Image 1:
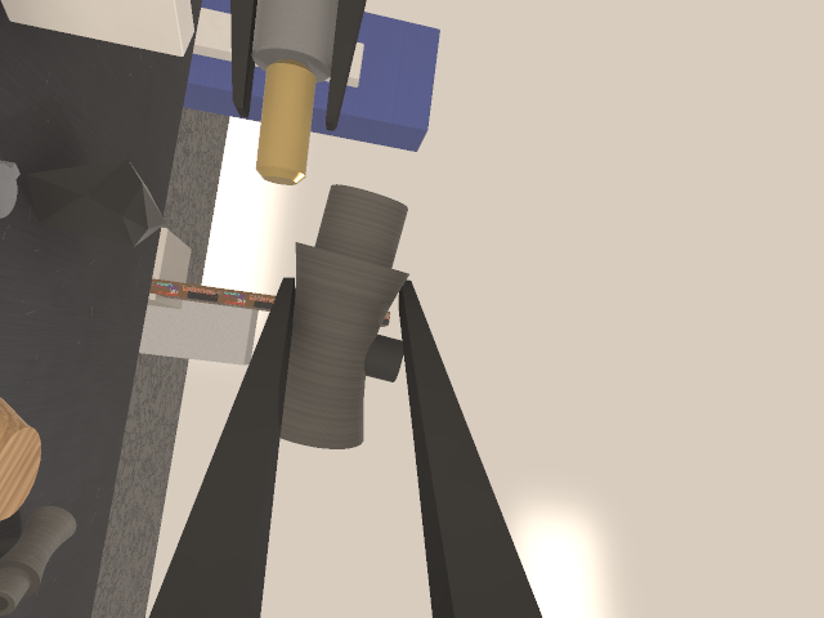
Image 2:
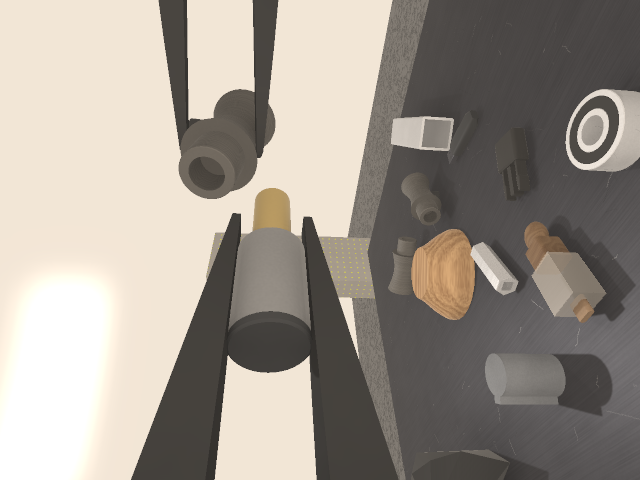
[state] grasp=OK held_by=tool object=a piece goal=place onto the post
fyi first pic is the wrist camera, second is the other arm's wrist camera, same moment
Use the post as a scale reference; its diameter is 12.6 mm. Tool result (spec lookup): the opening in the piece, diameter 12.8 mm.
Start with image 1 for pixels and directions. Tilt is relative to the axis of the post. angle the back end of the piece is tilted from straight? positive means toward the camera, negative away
-5°

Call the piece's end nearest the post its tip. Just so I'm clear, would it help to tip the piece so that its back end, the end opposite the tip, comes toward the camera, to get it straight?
Yes

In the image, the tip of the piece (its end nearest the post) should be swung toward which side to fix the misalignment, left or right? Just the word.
left

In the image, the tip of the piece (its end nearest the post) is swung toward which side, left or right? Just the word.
right

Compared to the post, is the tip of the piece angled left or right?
Right.

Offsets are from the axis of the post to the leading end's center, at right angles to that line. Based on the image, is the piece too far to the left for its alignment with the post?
No

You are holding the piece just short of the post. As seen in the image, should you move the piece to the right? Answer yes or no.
No

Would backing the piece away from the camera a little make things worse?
No

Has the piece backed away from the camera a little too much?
No
